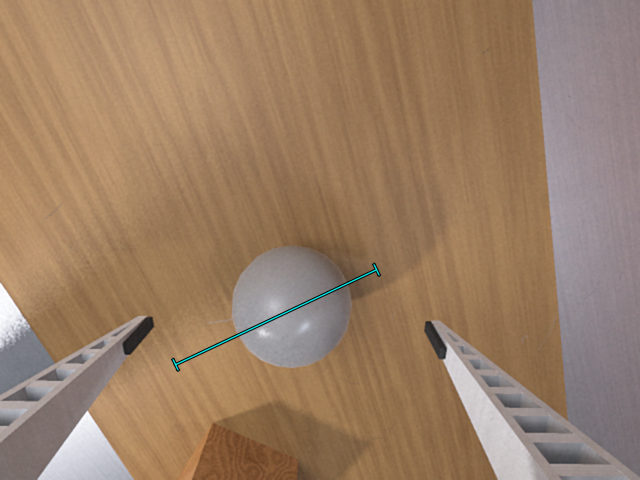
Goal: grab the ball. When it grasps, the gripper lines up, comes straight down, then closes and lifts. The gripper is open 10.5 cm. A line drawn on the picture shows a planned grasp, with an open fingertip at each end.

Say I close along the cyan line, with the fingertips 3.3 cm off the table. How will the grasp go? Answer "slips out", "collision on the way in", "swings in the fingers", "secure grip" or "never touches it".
secure grip

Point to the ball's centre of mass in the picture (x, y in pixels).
(292, 304)
